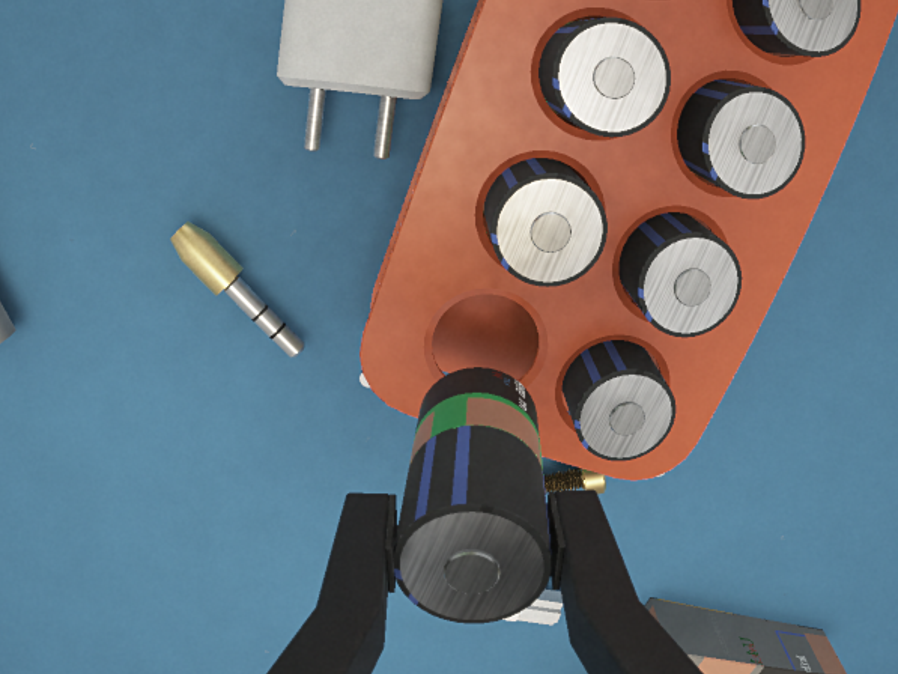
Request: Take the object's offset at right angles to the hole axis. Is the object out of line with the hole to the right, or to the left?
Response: left
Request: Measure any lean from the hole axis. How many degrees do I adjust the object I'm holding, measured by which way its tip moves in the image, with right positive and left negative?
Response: -4°
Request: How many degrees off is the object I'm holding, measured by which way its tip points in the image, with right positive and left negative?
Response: 4°
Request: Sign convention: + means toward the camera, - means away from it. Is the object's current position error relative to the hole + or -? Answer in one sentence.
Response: The error is -.
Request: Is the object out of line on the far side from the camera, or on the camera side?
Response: On the far side from the camera, 4 mm.
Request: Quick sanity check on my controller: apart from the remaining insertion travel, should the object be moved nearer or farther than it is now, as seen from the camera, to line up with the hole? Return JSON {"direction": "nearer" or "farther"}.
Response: {"direction": "nearer"}
